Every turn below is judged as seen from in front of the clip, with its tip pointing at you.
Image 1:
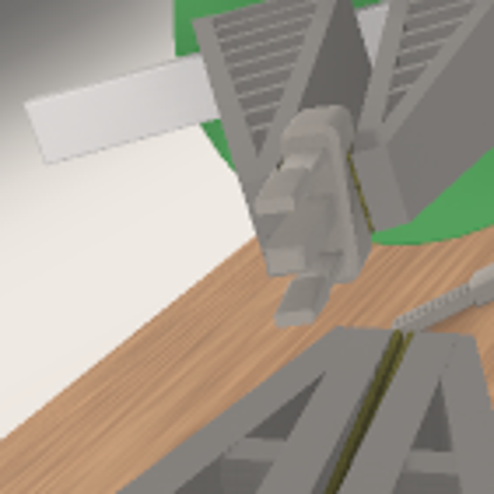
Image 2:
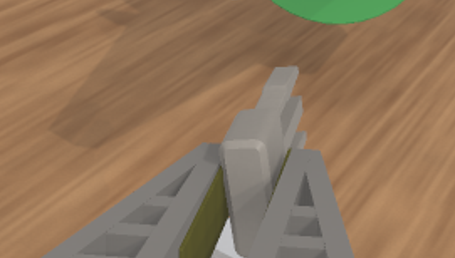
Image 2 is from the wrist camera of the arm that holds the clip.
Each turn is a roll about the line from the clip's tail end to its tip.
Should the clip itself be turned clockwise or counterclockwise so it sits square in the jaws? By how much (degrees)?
8° counterclockwise
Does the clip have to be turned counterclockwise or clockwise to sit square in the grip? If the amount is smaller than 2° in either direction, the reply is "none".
counterclockwise
